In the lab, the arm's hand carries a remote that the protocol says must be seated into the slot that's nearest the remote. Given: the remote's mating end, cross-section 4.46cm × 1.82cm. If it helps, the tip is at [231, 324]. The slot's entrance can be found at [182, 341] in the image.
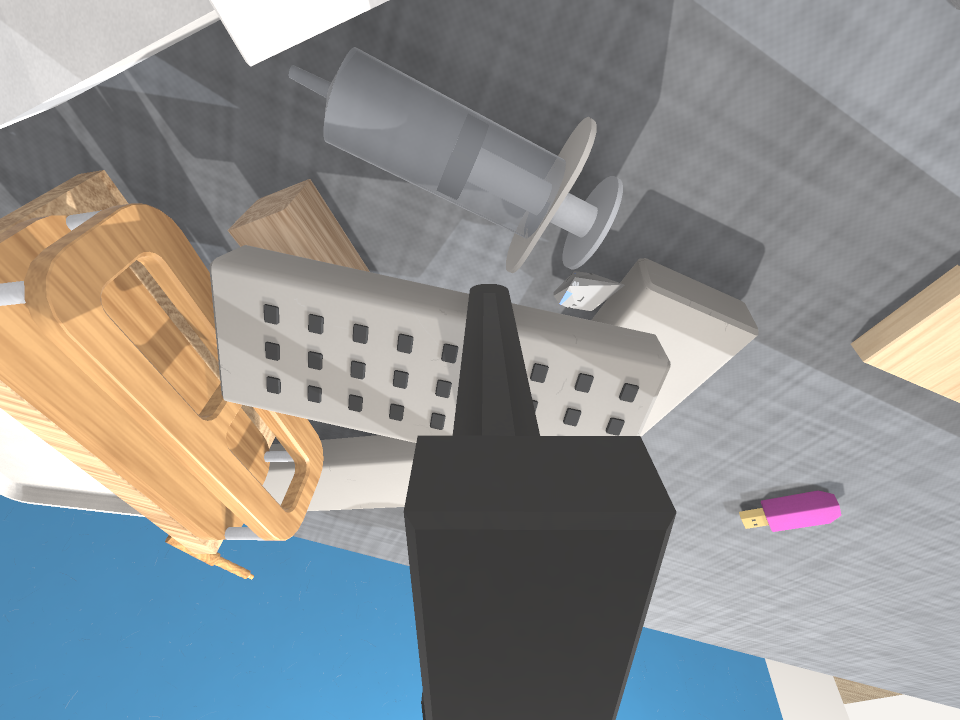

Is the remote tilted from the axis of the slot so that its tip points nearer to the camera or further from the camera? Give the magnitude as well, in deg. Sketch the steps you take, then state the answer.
If it were straight, the remote would be seen about 52° from end-on
It's seen about 61° from end-on
Its rear end leans 61 - 52 = 9° further from the camera, so its tip points nearer to the camera
Final answer: nearer, 9 degrees

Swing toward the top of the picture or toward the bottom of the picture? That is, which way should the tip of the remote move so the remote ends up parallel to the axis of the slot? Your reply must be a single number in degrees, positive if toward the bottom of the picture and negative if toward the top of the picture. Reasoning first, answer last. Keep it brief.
Tip at [231, 324]
50 mm back along its center line: [398, 360]
If it were straight, that would be at [393, 310]
The difference has a component of 52.2 px toward the bottom of the picture
At about 3.56 px/mm, that's 52.2 / 3.56 = 14.7 mm
Its rear end leans asin(14.7 / 50) = 17° that way, so its tip points toward the top of the picture
Final answer: 17

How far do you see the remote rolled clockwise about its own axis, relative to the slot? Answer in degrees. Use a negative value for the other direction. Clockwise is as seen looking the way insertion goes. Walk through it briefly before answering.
Across its tip, its midline runs from [226, 255] to [236, 383]
Matched to the slot, that would run from [213, 264] to [246, 372]
So it's rolled about 16° clockwise
Final answer: 16

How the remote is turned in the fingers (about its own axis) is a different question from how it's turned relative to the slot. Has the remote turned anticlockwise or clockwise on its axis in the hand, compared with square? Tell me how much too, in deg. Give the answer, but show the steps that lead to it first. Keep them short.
Across its tip, its midline runs from [226, 255] to [236, 383]
Square in the fingers, that would run from [225, 255] to [237, 383]
So it's rolled about 1° clockwise
Final answer: clockwise, 1 degree

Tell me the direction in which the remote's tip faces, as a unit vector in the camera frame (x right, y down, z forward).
[-0.98, -0.21, 0.01]

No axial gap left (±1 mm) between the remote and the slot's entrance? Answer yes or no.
no

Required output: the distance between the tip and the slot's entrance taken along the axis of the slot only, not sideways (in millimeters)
17.0 mm

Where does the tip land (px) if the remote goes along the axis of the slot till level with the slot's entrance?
[181, 328]

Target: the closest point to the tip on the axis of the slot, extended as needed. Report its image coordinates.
[232, 337]

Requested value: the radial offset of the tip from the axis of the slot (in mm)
3.9 mm
